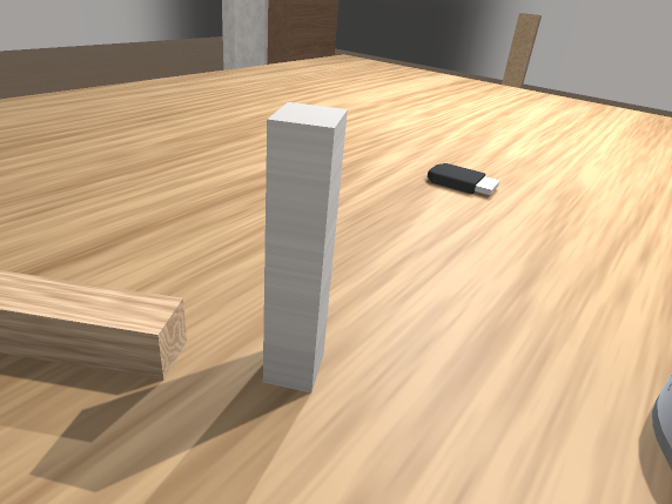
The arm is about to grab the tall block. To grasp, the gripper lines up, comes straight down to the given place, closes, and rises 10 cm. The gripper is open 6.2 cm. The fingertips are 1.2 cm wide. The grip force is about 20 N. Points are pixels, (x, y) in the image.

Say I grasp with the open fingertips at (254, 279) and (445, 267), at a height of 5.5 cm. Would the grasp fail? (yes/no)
yes
